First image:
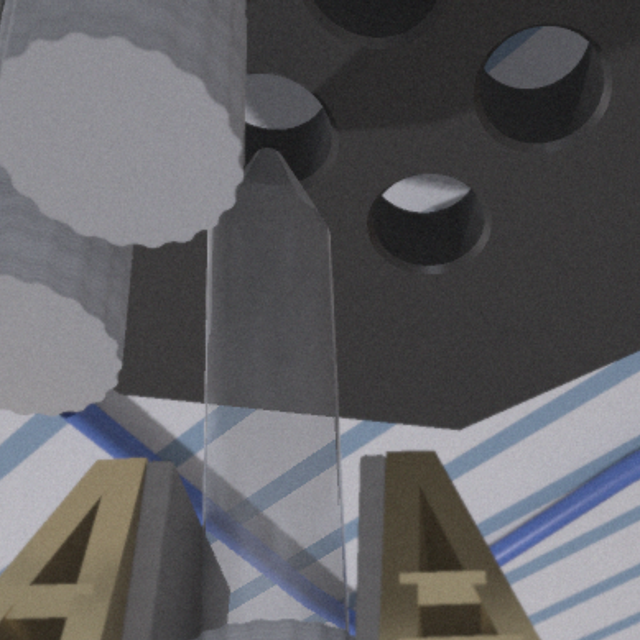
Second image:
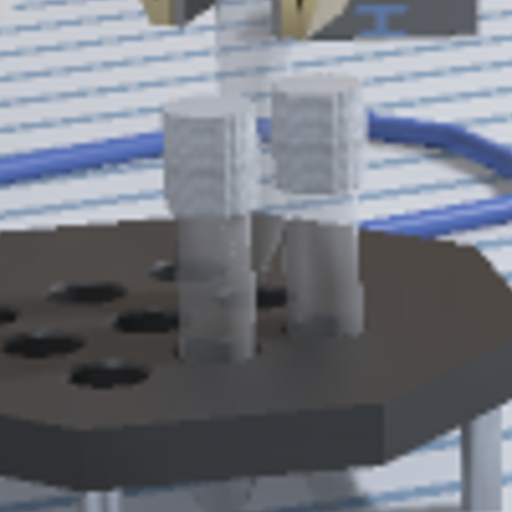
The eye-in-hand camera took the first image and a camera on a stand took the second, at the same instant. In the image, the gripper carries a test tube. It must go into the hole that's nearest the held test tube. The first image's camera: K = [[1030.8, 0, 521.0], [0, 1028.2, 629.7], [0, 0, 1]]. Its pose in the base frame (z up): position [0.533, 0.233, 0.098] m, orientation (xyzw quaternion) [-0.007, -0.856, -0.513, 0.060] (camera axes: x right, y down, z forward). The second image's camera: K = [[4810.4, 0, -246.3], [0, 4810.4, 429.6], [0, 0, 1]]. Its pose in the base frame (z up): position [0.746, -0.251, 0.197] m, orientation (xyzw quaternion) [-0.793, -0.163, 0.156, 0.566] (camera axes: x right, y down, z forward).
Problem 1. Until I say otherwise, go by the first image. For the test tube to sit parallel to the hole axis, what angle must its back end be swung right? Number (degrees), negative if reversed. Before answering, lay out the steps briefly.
Leading end at (268, 159)
30 mm back along its center line: (274, 491)
If it were straight, that would be at (266, 471)
The difference has a component of 7.4 px right
At about 15.89 px/mm, that's 7.4 / 15.89 = 0.5 mm
Its back end leans asin(0.5 / 30) = 1° that way, so its leading end points left
Answer: -1

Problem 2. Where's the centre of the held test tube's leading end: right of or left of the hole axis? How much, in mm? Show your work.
Leading end at (268, 159), hole at (269, 136)
Gap along the axis ≈ 2.5 mm
Pushed straight in, it lands at (268, 138)
Its miss has a component of 0.1 px left
Scale that way ≈ 13.21 px/mm
Offset = 0.1 / 13.21 = 0.0 mm
Answer: 0.0 mm

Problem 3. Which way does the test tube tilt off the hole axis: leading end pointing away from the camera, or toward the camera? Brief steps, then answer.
Leading end at (268, 159)
30 mm back along its center line: (274, 491)
If it were straight, that would be at (266, 471)
The difference has a component of 20.6 px away from the camera
At about 9.26 px/mm, that's 20.6 / 9.26 = 2.2 mm
Its back end leans asin(2.2 / 30) = 4° that way, so its leading end points toward the camera
Answer: Toward

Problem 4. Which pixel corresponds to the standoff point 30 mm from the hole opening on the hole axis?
(267, 438)

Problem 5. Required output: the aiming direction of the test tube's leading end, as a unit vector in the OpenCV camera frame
[-0.11, -0.91, 0.40]

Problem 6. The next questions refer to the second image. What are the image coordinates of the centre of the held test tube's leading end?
(254, 277)

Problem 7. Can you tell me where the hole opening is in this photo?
(254, 297)

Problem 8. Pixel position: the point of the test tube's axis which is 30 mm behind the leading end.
(252, 38)

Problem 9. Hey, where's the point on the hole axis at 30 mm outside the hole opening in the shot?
(246, 62)

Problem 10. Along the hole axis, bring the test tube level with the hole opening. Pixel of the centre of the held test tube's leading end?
(254, 297)

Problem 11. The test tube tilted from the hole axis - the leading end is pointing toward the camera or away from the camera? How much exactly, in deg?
Toward, 4°

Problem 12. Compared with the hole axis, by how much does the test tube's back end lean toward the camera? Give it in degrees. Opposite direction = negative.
-4
